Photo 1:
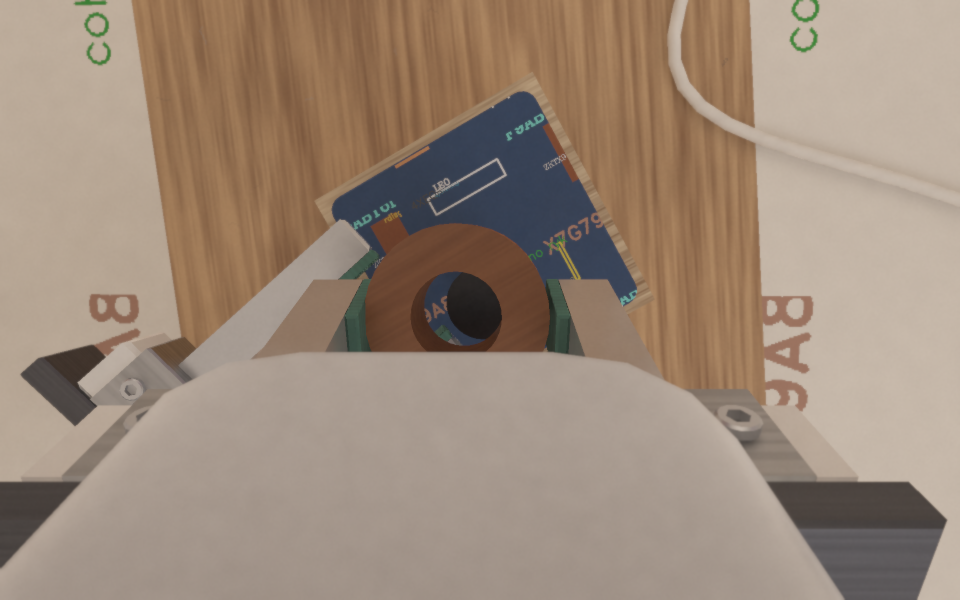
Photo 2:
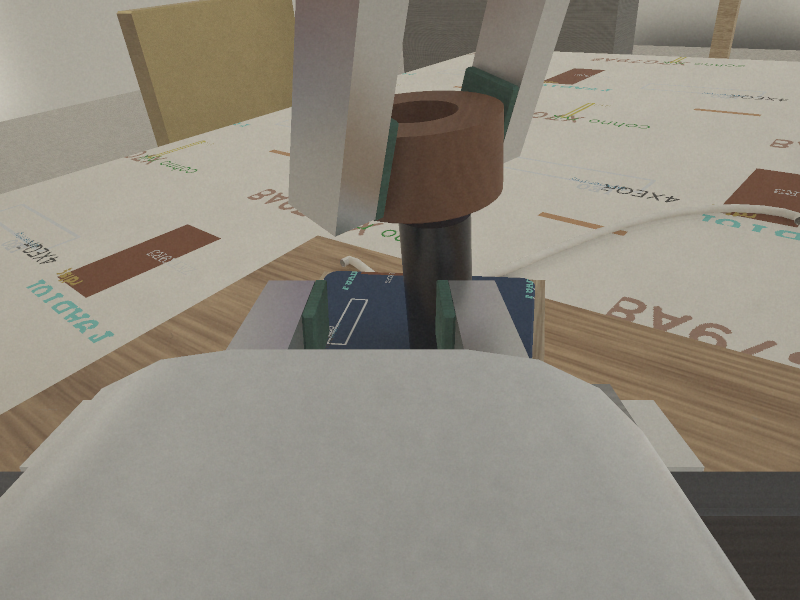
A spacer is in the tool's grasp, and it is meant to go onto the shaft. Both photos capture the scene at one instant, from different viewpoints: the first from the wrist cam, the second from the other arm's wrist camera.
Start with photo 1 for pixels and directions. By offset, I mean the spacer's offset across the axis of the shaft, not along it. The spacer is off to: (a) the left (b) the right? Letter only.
a
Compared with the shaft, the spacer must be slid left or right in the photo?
Right
